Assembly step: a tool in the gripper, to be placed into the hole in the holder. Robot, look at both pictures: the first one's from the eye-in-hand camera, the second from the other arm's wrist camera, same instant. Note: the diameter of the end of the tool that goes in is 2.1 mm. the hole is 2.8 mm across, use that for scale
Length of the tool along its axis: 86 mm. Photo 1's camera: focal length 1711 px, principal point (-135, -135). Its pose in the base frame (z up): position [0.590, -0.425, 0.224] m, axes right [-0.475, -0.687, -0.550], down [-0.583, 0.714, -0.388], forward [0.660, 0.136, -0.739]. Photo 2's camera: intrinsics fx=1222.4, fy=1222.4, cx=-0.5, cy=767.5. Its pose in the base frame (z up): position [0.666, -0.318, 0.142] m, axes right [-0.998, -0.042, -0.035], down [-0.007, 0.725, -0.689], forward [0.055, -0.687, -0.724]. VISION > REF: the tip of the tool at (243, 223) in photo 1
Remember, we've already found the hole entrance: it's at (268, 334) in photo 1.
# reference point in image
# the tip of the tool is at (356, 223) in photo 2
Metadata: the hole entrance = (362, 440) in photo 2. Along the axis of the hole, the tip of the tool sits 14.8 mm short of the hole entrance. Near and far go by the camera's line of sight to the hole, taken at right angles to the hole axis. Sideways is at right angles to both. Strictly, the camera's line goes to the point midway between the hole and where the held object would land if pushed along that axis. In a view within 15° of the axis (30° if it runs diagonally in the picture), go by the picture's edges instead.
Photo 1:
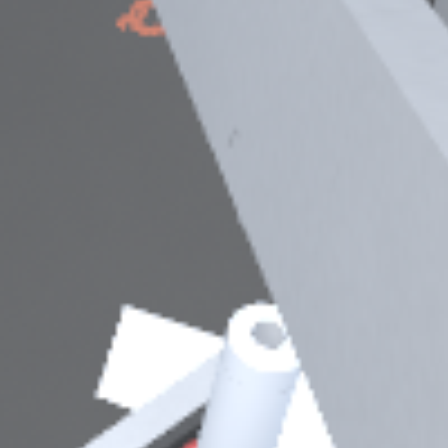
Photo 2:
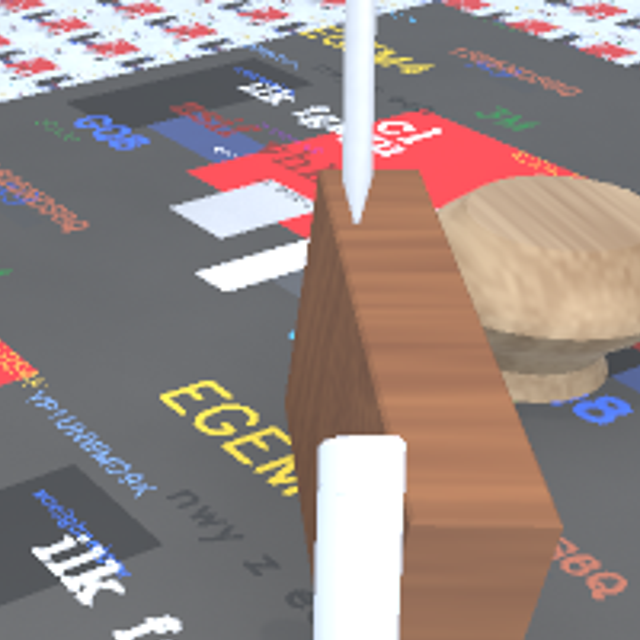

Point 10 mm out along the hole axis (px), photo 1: (290, 259)
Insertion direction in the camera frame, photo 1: [-0.01, 0.75, 0.66]
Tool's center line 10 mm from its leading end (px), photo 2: (359, 73)
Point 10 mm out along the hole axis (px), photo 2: (366, 305)
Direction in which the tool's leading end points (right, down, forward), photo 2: [0.03, 0.98, 0.18]
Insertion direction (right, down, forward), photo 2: [0.00, 0.99, 0.12]
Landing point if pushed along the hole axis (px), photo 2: (349, 432)
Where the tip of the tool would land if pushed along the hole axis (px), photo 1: (214, 336)

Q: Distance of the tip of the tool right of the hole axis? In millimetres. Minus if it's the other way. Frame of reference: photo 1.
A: -4.0

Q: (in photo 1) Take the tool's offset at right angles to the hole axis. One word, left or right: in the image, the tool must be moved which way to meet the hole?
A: right

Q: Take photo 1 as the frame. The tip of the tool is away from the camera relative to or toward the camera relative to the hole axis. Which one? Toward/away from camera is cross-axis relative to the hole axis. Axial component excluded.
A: Toward

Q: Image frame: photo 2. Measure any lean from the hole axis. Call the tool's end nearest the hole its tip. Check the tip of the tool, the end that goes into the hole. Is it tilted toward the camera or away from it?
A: Away from it
